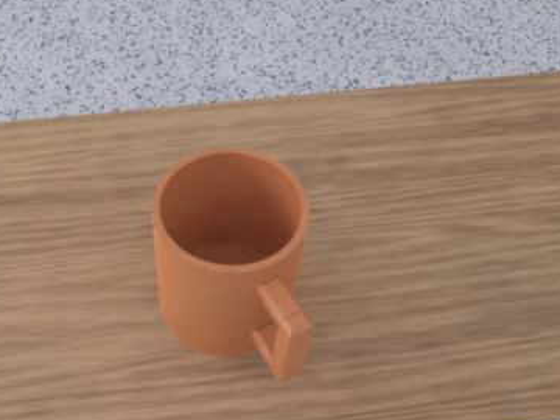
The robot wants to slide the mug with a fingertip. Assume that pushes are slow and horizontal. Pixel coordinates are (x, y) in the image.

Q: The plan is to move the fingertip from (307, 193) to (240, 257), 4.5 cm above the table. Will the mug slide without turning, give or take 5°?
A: Yes.
